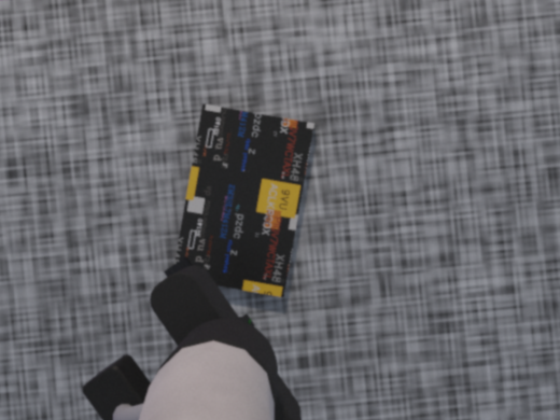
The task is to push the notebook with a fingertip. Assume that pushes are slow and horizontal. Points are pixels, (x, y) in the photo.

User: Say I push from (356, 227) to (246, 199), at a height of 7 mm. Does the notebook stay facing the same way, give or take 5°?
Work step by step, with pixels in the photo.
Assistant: In the photo, it goes mostly left.
The center of mass is at (243, 200).
The push's line passes through the center of mass.
Pushing left, through the center of mass, slides it with almost no turn.
Answer: Yes.
